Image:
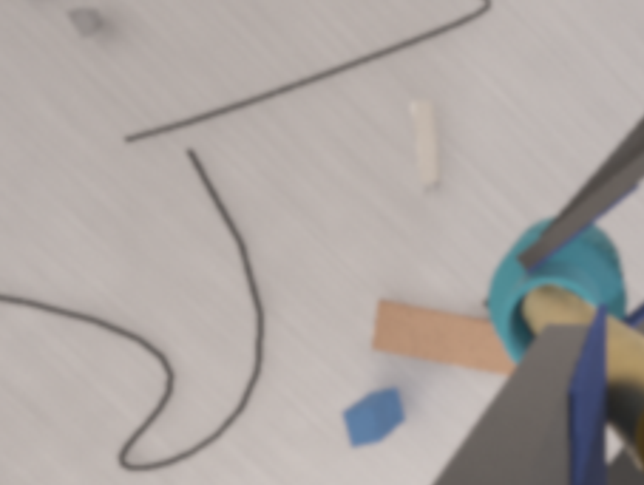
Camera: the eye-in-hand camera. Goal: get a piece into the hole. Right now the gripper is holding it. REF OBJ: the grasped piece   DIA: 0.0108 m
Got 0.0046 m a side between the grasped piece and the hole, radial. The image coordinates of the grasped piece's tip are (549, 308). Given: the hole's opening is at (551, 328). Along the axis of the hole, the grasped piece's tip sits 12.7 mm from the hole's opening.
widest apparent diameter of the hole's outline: 88 px
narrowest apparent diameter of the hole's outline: 85 px
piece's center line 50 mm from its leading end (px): (578, 334)
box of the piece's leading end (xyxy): [523, 283, 574, 334]
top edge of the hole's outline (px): (550, 285)
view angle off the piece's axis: 7°
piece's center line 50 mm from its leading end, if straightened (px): (534, 358)
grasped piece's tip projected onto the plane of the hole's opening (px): (551, 299)
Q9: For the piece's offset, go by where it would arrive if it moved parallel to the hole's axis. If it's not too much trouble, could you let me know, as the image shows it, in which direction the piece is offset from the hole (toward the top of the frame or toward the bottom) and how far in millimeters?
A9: Toward the top of the frame, 7 mm
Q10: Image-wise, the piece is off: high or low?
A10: High
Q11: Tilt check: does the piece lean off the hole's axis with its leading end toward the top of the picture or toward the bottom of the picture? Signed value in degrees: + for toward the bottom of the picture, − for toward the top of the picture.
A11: 4
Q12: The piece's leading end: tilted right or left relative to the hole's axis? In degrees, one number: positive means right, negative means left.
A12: -8
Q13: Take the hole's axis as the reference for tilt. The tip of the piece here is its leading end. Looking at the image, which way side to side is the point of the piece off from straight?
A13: Left
